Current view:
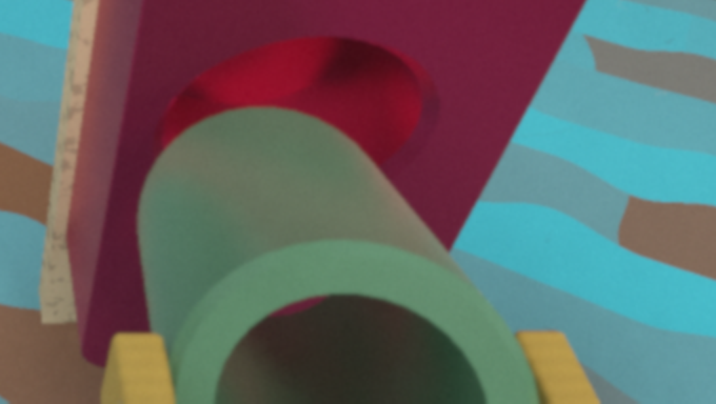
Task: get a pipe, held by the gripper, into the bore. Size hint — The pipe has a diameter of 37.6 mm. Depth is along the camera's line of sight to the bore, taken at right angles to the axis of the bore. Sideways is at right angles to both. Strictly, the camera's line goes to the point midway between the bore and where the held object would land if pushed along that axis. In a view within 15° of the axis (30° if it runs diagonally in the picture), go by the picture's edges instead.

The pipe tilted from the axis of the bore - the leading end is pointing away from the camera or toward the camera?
Away
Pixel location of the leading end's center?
(264, 228)
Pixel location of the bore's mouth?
(293, 134)
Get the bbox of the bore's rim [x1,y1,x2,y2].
[164, 46, 426, 210]
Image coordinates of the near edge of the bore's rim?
(268, 53)
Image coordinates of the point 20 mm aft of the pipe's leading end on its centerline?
(290, 289)
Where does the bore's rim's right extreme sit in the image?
(426, 100)
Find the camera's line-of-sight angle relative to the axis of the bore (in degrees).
54
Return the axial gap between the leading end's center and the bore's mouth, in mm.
14.3
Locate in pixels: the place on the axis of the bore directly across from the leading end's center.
(321, 211)
